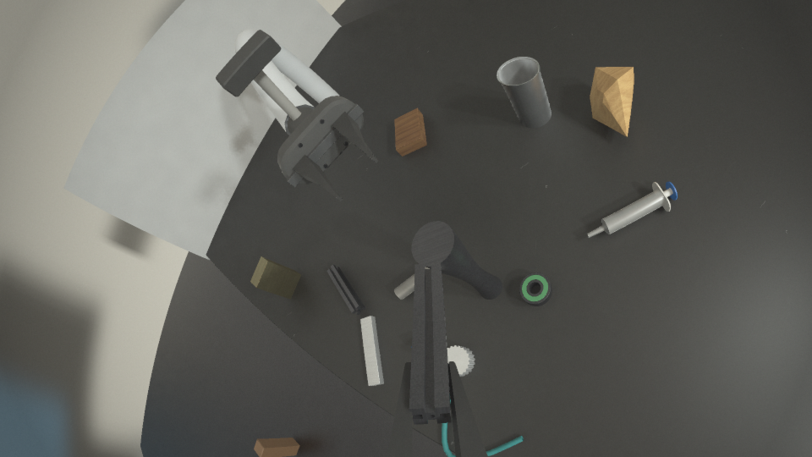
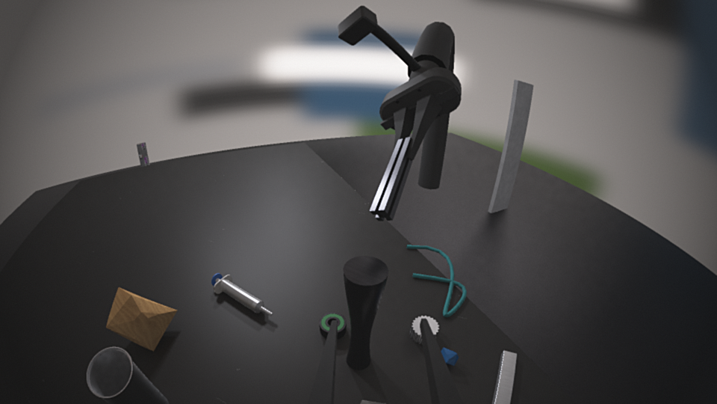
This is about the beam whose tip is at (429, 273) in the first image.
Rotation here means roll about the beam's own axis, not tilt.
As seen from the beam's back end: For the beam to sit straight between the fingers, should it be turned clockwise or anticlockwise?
Clockwise
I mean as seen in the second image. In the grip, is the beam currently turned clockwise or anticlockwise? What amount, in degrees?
Clockwise, 9°
